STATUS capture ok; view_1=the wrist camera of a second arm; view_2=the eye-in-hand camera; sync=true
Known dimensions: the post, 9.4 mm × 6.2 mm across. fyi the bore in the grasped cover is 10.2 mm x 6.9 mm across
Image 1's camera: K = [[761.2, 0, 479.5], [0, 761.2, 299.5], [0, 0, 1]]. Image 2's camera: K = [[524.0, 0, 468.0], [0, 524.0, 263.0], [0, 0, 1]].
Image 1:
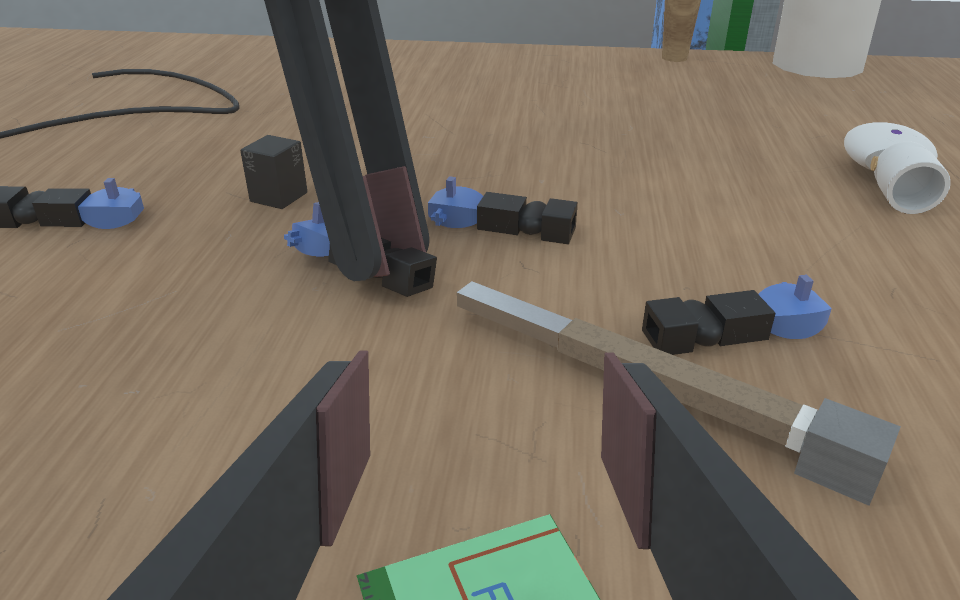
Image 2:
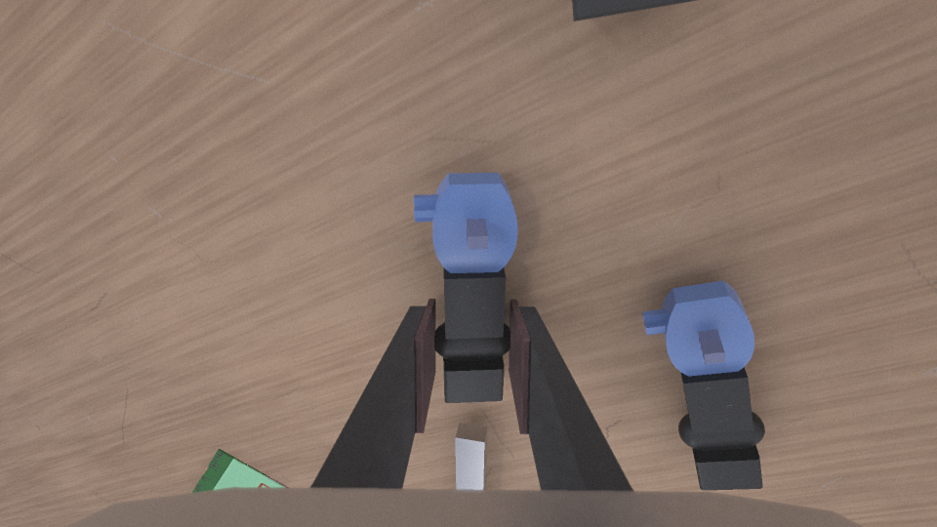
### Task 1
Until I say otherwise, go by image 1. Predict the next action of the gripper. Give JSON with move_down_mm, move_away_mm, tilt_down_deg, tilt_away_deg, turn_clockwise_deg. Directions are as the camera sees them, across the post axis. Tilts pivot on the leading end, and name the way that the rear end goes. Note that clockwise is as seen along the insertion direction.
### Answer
{"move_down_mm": 0.1, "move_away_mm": -0.1, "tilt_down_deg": 0, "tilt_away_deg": 0, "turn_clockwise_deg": 15}
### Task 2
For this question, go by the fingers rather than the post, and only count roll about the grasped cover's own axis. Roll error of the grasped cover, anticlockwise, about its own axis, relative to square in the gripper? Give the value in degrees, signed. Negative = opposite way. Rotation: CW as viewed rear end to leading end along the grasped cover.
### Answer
4
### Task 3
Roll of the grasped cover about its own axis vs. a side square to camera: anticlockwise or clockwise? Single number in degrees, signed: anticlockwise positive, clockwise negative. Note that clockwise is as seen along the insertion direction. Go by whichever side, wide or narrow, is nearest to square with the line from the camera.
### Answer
-25
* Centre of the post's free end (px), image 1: [464, 293]
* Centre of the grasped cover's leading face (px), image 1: [422, 276]
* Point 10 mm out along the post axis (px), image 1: [443, 285]
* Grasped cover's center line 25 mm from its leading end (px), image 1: [374, 257]
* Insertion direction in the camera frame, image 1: [0.81, 0.32, -0.48]
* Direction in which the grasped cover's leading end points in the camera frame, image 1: [0.81, 0.32, -0.48]
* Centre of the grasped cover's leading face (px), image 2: [472, 385]
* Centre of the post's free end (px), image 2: [471, 432]
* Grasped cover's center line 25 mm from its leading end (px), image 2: [473, 319]
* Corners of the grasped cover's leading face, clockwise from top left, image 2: [443, 370], [498, 368], [503, 401], [444, 404]
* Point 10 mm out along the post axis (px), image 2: [471, 410]
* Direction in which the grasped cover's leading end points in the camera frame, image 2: [0.00, 0.85, 0.53]
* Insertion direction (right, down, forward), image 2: [0.00, 0.85, 0.53]
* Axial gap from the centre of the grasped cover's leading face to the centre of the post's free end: 20.4 mm
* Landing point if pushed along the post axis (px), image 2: [472, 432]
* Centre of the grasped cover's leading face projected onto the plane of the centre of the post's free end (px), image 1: [464, 293]
